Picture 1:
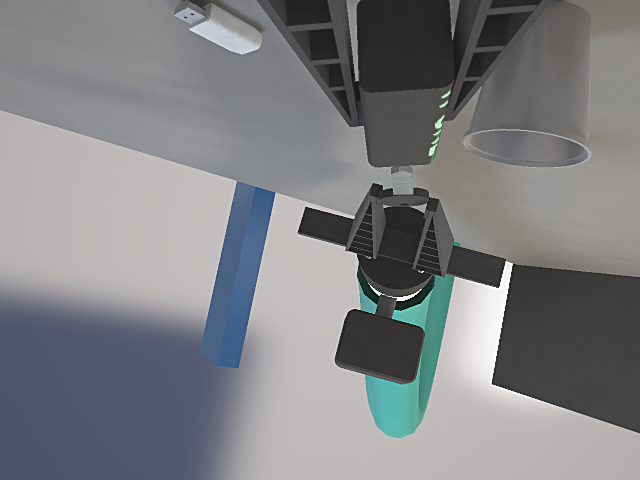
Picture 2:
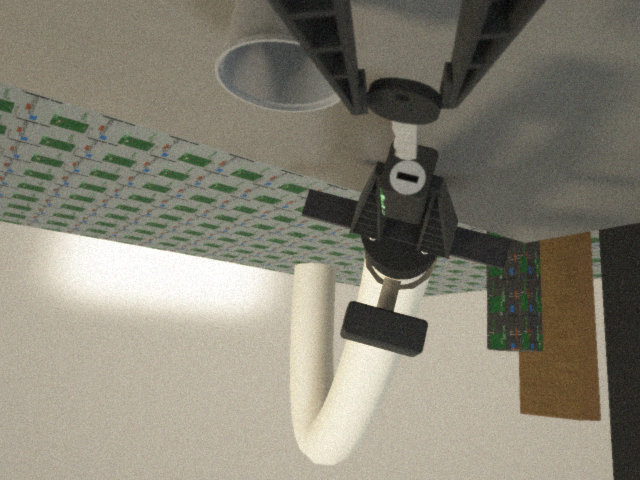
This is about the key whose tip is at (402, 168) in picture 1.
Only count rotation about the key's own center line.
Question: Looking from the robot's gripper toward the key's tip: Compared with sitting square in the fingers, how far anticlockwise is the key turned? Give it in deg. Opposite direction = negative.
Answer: -15
